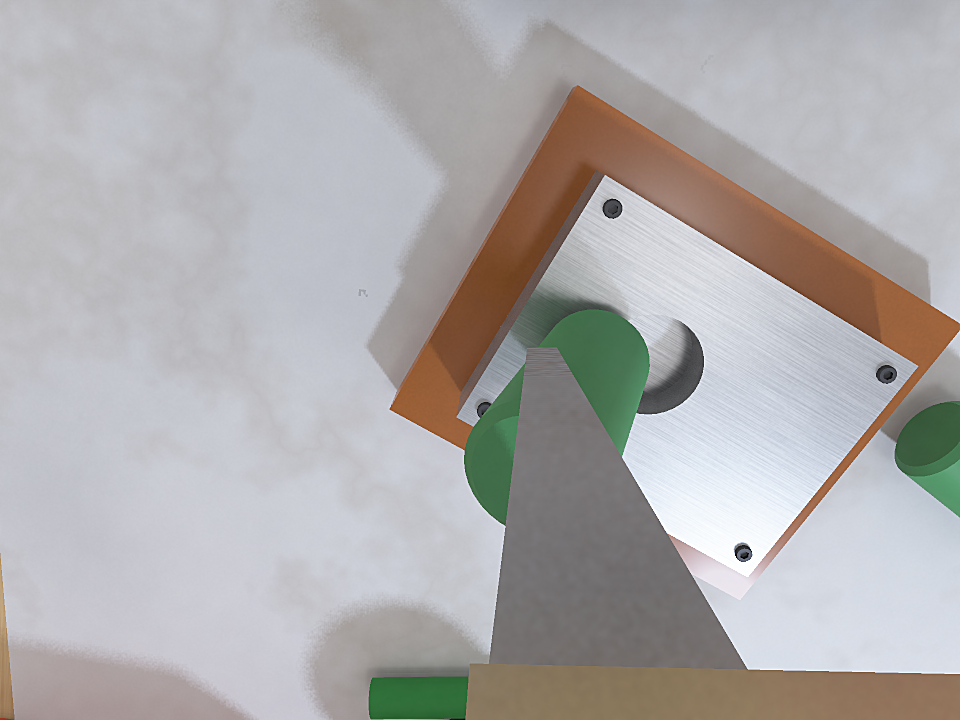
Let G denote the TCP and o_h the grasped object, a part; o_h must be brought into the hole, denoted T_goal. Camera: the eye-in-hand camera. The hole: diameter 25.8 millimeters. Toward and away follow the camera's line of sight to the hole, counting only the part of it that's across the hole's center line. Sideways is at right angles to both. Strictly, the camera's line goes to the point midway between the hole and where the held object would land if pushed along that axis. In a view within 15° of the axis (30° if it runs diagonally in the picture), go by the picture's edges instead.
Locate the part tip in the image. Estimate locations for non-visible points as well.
(596, 358)
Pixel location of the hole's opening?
(650, 365)
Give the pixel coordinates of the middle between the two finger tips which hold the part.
(539, 446)
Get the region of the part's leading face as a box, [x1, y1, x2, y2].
[553, 315, 641, 400]
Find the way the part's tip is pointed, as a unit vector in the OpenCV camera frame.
[0.31, -0.31, 0.90]
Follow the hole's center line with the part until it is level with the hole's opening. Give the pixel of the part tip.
(595, 355)
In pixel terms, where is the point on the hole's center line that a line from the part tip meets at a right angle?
(653, 369)
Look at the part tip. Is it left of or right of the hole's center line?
left
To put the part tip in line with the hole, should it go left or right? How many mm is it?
right, 11 mm
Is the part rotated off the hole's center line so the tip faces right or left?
right
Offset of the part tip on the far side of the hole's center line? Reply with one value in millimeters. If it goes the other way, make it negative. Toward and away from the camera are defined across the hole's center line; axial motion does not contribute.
-9
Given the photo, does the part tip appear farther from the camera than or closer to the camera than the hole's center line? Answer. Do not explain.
closer
